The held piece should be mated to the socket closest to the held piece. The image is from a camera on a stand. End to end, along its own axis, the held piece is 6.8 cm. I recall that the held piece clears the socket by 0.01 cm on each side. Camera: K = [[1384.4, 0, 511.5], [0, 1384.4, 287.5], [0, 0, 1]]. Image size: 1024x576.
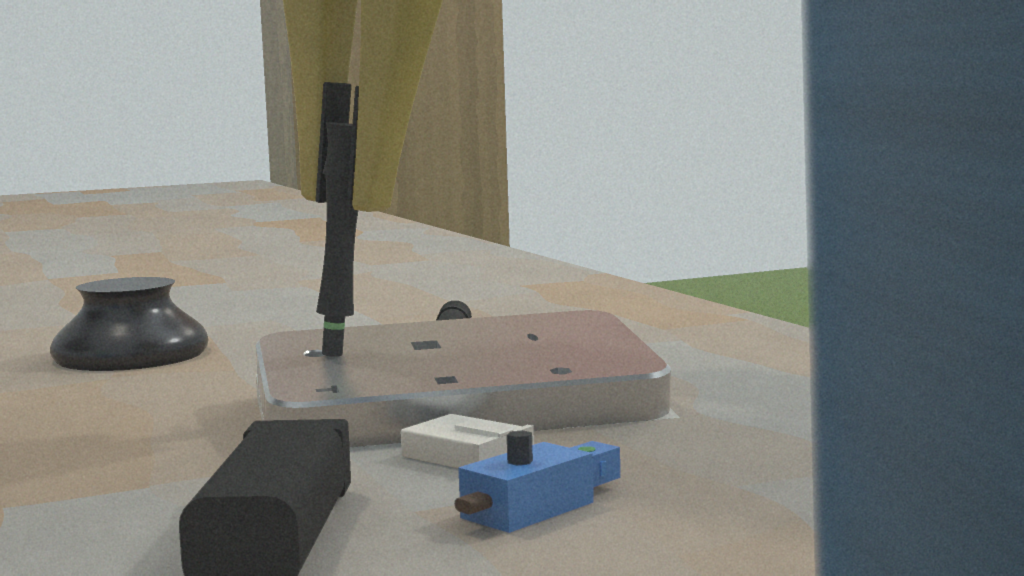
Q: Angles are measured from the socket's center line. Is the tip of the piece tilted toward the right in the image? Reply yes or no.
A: no

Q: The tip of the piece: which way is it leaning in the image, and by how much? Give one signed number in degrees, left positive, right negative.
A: 6.2°

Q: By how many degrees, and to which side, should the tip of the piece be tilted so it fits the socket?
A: 6.2° to the right

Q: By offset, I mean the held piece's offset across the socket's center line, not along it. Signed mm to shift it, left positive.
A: 4.9 mm

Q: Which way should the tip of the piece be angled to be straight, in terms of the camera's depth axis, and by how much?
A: Away from the camera, 5.1°

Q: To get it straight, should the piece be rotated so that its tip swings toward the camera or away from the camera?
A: Away from the camera

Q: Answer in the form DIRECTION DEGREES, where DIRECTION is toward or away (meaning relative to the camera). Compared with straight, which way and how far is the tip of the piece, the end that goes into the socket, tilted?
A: toward 5.1

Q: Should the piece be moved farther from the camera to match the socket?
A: Yes
